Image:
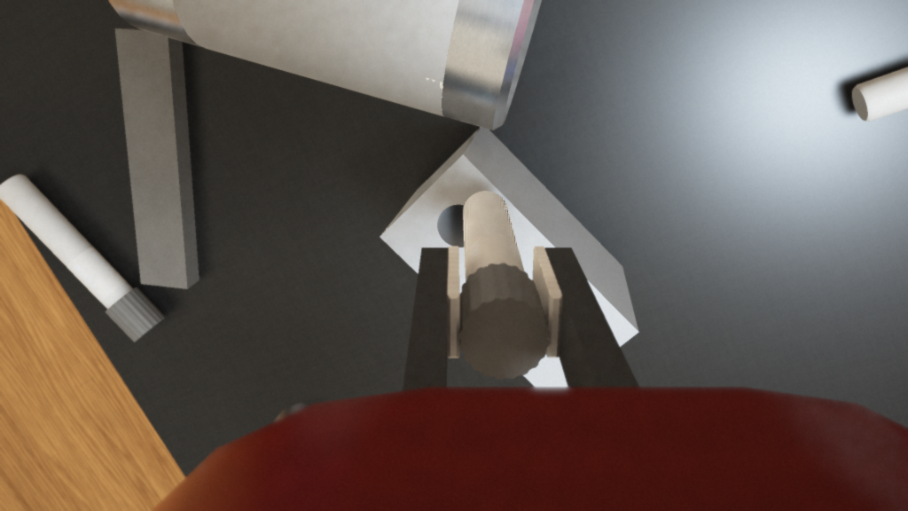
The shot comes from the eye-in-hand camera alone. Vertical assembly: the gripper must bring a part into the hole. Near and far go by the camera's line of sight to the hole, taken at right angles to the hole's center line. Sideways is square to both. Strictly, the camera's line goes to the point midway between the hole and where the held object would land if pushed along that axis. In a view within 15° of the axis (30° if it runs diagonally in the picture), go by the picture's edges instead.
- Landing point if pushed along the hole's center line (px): (487, 203)

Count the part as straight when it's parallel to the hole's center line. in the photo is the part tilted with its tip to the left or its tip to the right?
left

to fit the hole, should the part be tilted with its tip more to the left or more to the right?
right
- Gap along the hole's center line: 7.2 mm
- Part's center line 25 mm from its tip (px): (490, 244)

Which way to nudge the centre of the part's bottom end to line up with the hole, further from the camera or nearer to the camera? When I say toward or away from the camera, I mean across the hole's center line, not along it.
Further

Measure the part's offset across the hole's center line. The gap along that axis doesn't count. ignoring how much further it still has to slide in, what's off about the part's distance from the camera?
it's too close
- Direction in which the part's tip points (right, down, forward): [0.00, -0.34, 0.94]
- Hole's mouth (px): (459, 226)
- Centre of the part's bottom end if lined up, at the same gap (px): (455, 234)
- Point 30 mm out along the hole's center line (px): (440, 266)
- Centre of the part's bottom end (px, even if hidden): (485, 211)
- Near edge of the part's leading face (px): (492, 193)
